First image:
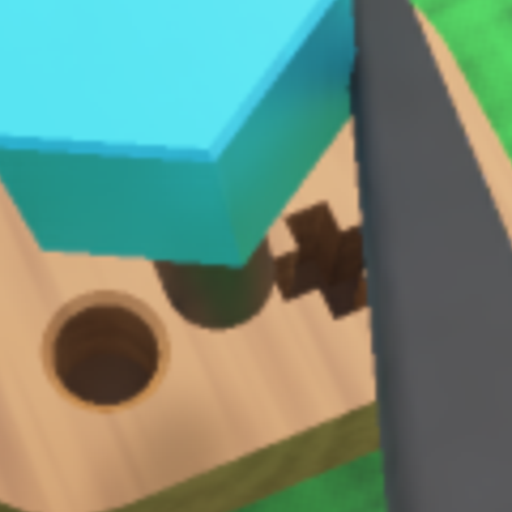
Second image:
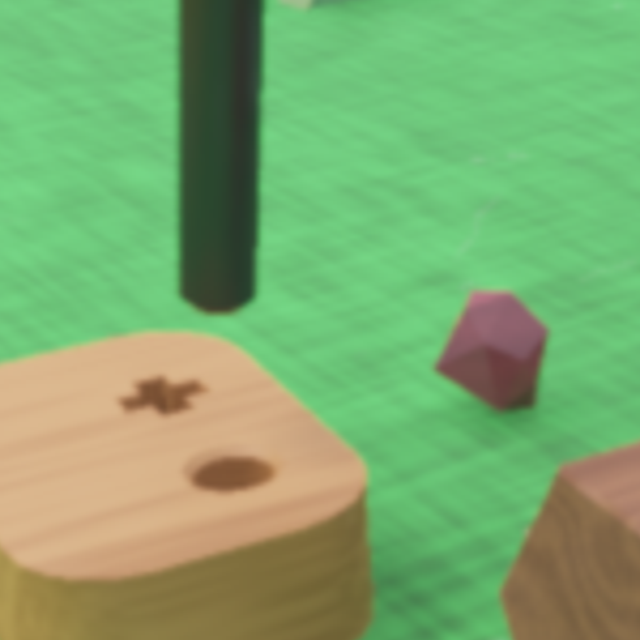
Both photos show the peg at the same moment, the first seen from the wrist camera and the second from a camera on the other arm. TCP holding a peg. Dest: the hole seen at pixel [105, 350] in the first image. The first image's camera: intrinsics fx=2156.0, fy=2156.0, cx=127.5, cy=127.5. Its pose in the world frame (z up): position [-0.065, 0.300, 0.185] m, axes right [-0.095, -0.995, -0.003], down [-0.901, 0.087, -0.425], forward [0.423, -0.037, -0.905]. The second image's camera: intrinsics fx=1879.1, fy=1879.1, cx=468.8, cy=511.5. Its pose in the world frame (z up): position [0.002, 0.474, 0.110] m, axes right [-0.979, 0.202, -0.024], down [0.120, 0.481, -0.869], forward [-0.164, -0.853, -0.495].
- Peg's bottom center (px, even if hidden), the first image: (220, 280)
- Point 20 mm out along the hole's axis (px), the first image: (102, 260)
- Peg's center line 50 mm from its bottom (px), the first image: (142, 38)
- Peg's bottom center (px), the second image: (217, 303)
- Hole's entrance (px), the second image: (232, 467)
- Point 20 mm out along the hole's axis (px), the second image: (215, 292)
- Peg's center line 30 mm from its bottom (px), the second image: (220, 32)
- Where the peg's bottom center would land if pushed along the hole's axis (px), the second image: (229, 429)
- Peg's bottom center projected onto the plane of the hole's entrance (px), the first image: (213, 346)
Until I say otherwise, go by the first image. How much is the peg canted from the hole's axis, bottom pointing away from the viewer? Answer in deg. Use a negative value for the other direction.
6.1
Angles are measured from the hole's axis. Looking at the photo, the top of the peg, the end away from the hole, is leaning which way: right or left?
left
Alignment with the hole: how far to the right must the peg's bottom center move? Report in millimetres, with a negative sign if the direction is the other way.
-8.8
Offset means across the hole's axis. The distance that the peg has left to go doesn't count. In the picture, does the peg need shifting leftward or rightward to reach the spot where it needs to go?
It needs shifting leftward.
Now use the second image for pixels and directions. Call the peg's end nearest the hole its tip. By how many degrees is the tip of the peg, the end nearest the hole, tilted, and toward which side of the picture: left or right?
5.4° to the left
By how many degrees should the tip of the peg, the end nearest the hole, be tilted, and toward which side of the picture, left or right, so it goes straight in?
5.4° to the right
